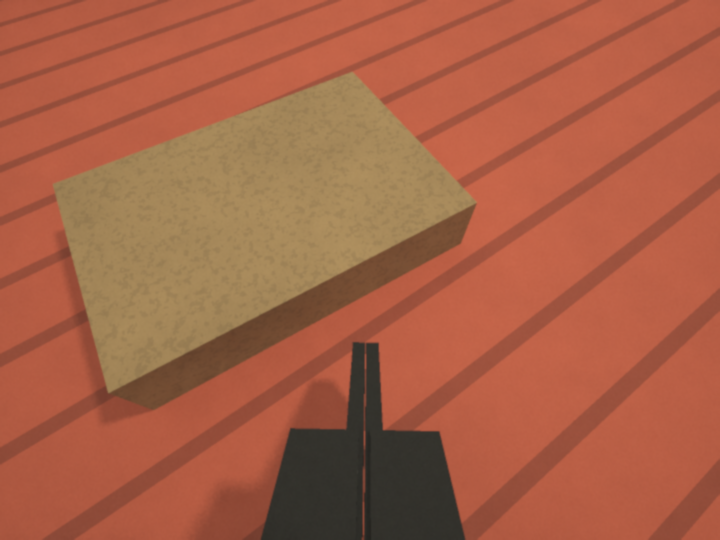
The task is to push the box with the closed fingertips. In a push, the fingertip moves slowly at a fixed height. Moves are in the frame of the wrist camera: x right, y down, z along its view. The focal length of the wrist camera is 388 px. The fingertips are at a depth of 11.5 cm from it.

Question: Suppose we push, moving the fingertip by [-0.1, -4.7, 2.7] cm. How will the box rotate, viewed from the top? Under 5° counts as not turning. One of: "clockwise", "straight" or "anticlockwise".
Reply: anticlockwise

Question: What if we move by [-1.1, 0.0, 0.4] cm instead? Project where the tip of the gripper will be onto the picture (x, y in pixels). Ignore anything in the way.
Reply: [327, 370]

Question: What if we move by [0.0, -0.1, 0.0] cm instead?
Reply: [365, 370]
